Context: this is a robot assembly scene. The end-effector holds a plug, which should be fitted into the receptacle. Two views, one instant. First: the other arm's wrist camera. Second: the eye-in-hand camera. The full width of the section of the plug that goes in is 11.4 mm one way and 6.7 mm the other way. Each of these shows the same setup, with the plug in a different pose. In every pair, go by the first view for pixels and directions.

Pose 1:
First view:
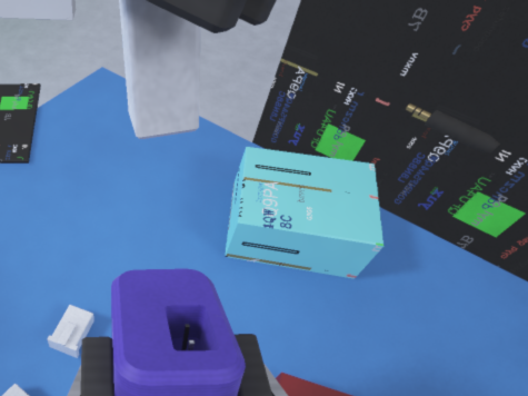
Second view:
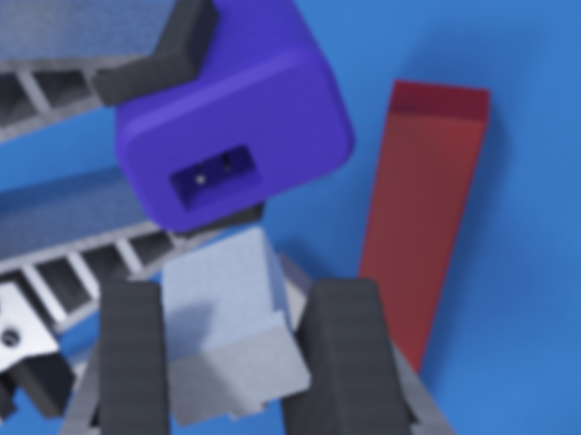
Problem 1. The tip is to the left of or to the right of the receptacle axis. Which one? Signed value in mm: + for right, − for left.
-7

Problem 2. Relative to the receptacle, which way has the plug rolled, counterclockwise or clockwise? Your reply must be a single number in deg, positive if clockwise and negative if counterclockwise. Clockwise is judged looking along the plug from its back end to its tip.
-1.1

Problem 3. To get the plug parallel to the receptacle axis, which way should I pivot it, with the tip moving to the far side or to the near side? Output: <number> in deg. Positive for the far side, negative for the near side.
-3.5

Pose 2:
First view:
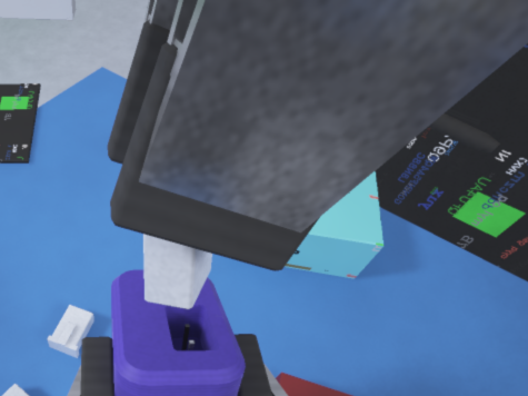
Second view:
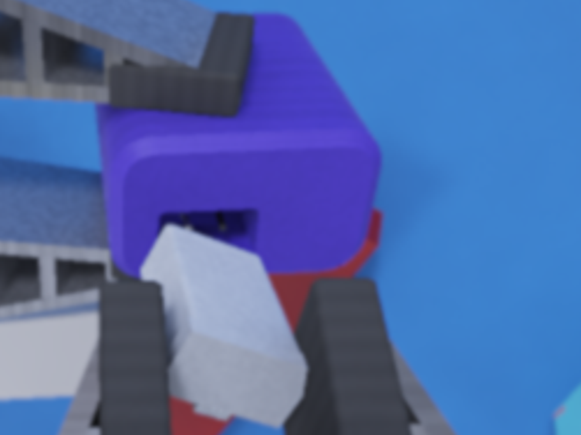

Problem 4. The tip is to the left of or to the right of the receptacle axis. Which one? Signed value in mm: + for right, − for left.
-3

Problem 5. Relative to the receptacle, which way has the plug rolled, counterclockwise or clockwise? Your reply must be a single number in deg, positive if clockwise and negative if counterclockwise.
25.5

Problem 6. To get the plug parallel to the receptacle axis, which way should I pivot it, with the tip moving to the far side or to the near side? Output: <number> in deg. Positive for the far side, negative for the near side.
0.4
